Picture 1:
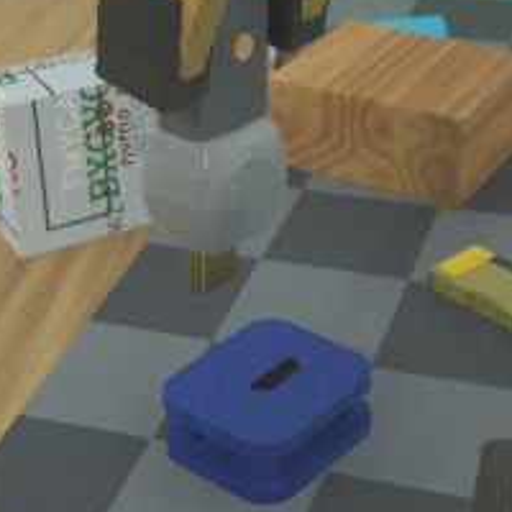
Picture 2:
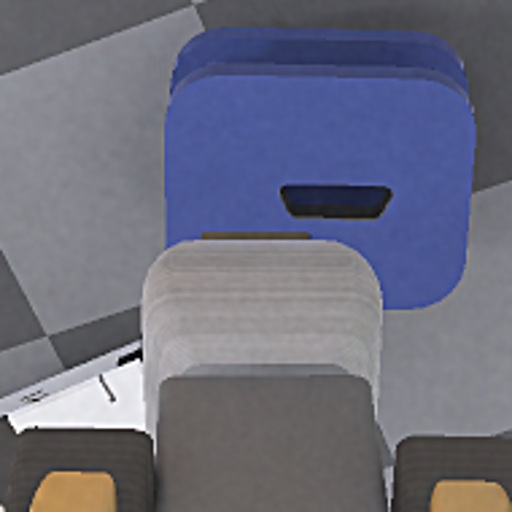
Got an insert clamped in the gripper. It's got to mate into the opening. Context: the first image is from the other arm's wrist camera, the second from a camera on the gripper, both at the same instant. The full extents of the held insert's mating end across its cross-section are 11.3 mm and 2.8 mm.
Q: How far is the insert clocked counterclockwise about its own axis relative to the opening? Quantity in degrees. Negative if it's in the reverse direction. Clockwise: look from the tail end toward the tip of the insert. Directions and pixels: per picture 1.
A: 0
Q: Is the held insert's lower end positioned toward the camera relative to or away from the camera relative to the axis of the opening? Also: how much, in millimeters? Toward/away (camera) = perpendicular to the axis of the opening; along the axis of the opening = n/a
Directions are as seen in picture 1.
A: 2.0 mm toward
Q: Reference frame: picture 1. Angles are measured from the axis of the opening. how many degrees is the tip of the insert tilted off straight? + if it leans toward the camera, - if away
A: +2°
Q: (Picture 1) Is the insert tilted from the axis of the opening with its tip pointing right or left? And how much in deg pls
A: 2 degrees left
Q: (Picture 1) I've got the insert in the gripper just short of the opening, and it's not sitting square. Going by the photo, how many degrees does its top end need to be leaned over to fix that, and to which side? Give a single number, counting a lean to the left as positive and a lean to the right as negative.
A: 2°
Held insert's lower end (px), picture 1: (215, 283)
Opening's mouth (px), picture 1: (277, 374)
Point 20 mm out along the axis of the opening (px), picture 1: (275, 286)
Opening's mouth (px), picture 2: (335, 202)
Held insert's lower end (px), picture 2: (255, 242)
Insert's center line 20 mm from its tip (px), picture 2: (260, 346)
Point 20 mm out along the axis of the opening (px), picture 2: (338, 290)
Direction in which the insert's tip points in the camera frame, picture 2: [-0.03, -0.49, 0.87]
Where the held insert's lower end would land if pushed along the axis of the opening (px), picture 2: (259, 147)
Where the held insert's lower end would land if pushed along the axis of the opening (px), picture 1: (220, 382)
